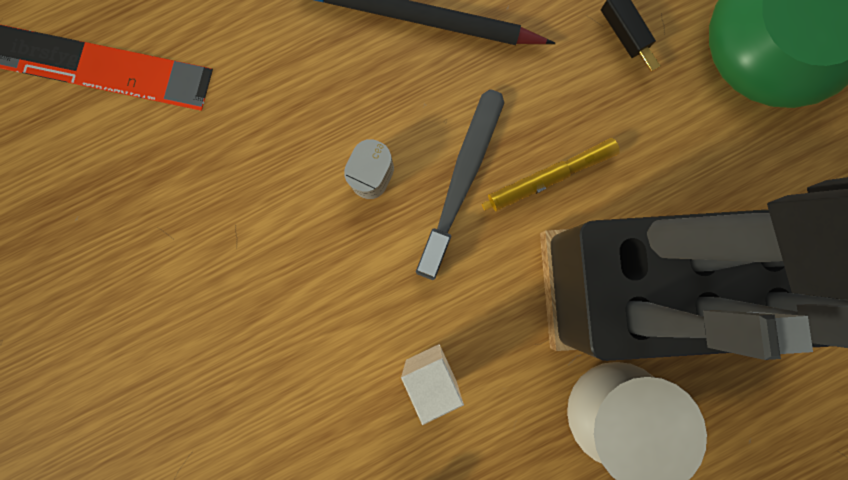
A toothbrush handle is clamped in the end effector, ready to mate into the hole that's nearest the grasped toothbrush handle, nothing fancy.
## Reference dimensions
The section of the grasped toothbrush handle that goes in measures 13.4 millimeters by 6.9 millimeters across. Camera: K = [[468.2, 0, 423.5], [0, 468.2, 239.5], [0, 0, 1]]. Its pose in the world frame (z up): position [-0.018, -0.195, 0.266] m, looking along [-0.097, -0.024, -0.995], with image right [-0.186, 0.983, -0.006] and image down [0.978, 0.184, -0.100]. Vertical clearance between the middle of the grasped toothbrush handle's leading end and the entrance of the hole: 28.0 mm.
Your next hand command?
Tilt the toothbrush handle's back end 7 deg toward the top of the picture and 12 deg toward the viewer, pivoting on its leading end. Roll it 15 deg clockwise, as seen from its back end. Shift the toothbrush handle 6 mm toward the bottom of the picture and 4 mm away from the viewer. Then push it straight in.

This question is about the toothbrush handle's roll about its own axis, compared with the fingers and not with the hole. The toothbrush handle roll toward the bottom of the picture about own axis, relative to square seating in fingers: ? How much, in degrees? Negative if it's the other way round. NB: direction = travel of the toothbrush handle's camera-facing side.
0

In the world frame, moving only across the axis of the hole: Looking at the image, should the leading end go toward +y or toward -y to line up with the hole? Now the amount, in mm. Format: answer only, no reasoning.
6 mm +y

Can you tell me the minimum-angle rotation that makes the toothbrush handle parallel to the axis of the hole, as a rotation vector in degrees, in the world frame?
[13, -3, 0]

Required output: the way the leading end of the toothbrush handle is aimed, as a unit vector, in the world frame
[-0.05, -0.23, -0.97]

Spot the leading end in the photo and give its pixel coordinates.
(653, 239)

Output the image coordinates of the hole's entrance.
(633, 259)

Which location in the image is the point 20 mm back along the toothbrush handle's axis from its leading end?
(698, 238)

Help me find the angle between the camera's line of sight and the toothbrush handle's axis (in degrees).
38

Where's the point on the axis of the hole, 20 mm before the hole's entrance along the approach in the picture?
(657, 256)

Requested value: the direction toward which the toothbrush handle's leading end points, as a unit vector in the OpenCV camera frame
[-0.21, 0.01, 0.98]

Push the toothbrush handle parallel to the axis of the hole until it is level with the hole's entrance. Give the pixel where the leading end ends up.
(620, 246)

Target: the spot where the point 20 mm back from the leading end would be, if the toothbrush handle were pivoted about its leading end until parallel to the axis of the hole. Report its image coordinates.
(685, 232)
